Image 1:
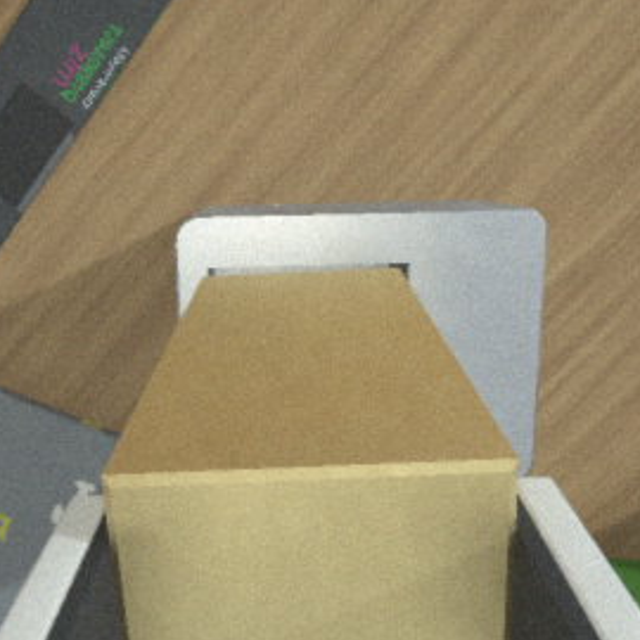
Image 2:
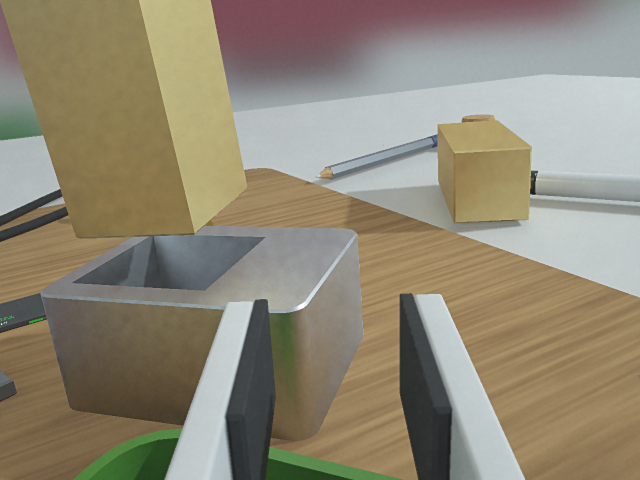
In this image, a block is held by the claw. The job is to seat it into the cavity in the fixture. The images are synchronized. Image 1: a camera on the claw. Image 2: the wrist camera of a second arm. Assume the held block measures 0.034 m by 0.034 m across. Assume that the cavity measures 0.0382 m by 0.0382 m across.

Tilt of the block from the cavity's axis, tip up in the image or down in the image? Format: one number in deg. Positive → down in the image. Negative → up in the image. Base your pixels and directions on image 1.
-4
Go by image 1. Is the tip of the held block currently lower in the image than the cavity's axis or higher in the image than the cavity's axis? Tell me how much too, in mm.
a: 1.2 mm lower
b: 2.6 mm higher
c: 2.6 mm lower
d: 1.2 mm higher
b
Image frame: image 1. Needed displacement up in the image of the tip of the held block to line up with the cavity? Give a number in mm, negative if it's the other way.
-2.6
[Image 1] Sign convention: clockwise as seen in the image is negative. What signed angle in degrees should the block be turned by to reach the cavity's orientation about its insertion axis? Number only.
-2
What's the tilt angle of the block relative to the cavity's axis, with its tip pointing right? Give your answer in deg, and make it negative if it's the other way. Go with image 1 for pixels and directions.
2
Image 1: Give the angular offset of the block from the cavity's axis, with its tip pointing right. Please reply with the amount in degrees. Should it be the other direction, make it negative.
2
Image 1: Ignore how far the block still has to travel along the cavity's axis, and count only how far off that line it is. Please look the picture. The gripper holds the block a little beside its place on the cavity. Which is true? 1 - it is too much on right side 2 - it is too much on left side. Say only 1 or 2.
2
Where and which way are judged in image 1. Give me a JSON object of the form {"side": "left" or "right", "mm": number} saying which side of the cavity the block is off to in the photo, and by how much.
{"side": "left", "mm": 1.8}
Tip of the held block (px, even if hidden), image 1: [304, 364]
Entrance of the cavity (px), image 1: [310, 364]
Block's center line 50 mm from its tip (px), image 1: [309, 482]
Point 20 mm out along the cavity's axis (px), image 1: [317, 390]
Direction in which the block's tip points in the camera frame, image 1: [0.01, -0.34, 0.94]
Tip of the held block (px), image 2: [167, 213]
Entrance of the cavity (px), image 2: [175, 258]
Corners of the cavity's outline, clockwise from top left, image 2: [71, 283], [153, 234], [266, 237], [204, 290]
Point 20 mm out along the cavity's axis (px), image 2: [163, 187]
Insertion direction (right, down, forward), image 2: [0.08, 0.94, 0.33]
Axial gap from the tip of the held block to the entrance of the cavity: 12.0 mm
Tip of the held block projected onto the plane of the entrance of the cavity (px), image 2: [174, 254]
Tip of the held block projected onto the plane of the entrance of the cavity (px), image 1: [300, 350]
